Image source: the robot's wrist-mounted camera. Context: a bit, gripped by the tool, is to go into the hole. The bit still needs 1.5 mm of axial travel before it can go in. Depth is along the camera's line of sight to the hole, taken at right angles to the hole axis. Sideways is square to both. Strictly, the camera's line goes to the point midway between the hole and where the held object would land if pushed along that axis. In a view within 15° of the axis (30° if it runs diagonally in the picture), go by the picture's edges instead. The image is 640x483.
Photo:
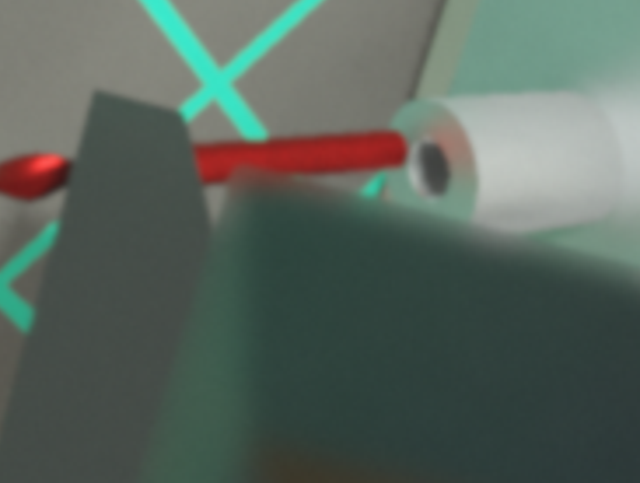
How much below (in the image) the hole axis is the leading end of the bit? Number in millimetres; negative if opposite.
-2.6
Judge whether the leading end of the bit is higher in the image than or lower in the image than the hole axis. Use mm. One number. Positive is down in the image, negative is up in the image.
-2.6
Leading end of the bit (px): (398, 148)
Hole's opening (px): (429, 169)
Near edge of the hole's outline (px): (448, 168)
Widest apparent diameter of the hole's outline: 58 px
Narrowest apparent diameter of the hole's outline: 37 px
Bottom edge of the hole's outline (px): (433, 198)
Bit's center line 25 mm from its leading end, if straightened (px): (223, 162)
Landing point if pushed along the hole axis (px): (407, 147)
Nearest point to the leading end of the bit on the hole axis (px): (419, 170)
